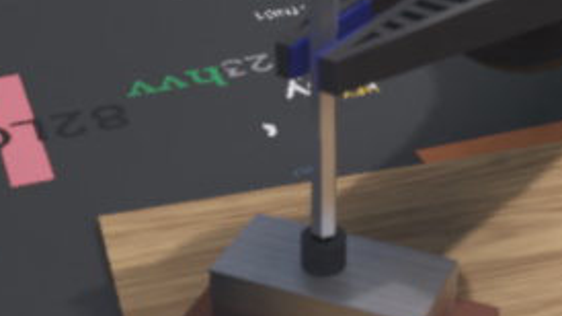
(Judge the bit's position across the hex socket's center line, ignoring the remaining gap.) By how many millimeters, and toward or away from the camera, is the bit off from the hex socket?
1.6 mm toward the camera.
